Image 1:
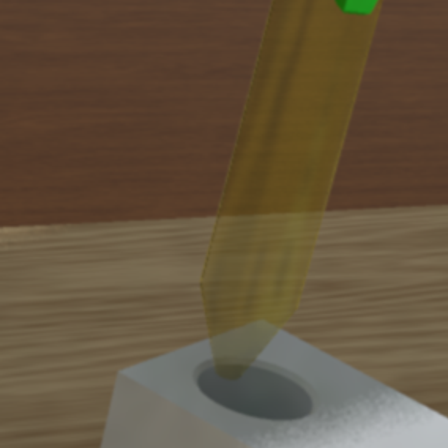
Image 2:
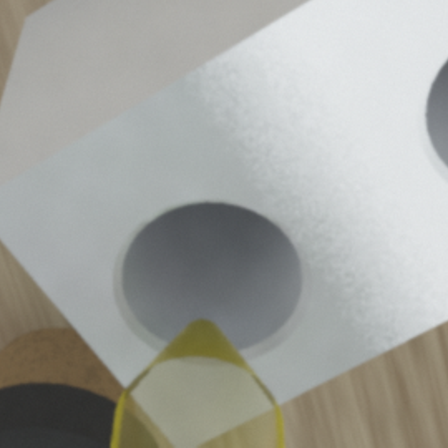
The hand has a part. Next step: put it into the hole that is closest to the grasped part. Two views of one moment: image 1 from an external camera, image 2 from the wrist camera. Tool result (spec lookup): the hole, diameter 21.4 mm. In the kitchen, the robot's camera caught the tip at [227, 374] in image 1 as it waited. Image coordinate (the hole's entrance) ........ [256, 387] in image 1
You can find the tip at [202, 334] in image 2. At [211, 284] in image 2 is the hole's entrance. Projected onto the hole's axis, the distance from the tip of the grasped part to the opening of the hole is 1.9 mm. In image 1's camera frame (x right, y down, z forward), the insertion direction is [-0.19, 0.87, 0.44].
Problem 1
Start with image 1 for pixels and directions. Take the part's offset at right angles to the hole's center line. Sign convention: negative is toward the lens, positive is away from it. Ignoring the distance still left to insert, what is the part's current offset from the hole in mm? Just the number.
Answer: -1.4
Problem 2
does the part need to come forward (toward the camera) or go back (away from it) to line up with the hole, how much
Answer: back, 1.4 mm
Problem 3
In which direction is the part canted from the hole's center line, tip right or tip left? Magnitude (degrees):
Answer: 0.8° left
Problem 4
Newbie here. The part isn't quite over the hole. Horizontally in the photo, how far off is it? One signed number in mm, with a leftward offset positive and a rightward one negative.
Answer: +5.6 mm
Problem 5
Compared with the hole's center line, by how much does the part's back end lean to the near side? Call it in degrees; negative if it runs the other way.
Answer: -2.6
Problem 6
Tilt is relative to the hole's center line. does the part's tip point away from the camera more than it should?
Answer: no
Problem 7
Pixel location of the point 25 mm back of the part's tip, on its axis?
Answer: [261, 247]
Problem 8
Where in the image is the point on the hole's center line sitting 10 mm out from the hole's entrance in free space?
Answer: [268, 339]
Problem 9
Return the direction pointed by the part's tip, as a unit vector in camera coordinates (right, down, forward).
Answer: [-0.21, 0.89, 0.40]
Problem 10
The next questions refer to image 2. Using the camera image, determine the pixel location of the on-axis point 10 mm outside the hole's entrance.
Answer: [213, 339]
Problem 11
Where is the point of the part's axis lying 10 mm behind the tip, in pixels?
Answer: [200, 390]
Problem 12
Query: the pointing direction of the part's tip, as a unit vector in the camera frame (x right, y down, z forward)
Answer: [0.10, -0.34, 0.93]
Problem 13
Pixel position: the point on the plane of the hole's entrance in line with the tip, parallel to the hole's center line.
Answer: [202, 324]
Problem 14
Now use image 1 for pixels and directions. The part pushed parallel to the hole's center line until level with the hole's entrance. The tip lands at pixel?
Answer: [225, 383]
